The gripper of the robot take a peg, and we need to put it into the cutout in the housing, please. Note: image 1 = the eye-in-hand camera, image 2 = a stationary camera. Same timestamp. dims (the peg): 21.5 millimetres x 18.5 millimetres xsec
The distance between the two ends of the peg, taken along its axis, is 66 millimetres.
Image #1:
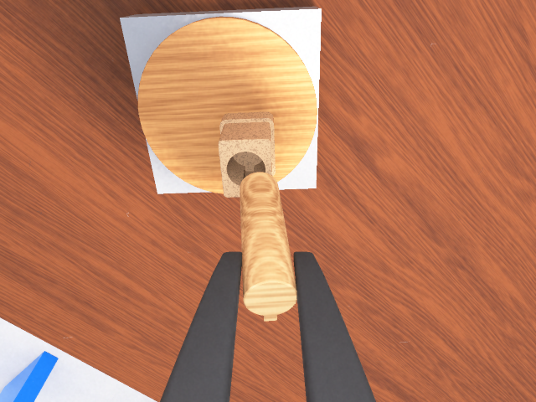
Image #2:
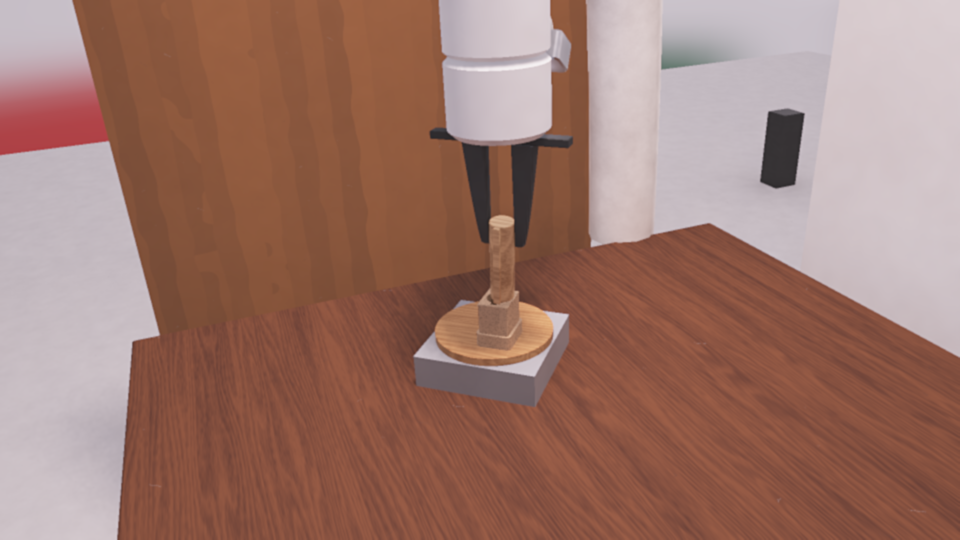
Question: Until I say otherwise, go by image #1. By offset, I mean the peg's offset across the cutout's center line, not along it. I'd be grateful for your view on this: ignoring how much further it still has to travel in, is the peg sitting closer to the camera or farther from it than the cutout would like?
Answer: farther

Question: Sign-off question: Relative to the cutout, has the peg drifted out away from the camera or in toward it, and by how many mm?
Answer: Out away from the camera, 6.1 mm

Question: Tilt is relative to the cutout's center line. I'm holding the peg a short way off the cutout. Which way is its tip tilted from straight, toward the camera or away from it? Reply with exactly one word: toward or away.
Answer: toward

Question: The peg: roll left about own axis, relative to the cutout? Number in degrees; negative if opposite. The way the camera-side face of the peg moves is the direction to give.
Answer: -2

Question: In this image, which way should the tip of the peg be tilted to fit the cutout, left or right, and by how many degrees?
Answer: Right, 5 degrees

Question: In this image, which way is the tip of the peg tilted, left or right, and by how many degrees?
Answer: Left, 5 degrees

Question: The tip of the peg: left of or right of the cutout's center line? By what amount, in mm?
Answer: right, 6.9 mm

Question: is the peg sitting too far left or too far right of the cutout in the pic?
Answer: too far right
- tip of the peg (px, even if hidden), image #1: (259, 187)
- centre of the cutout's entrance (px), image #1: (246, 169)
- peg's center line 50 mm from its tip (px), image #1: (267, 264)
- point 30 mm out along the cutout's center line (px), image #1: (242, 200)
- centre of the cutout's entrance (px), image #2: (498, 297)
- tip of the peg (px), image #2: (502, 295)
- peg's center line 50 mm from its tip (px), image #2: (502, 240)
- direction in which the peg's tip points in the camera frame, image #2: [0.02, 0.83, 0.55]
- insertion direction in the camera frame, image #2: [0.05, 0.90, 0.43]
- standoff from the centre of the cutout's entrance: 6.0 mm
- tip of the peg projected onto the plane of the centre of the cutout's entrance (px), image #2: (502, 302)
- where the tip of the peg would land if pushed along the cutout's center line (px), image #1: (259, 182)
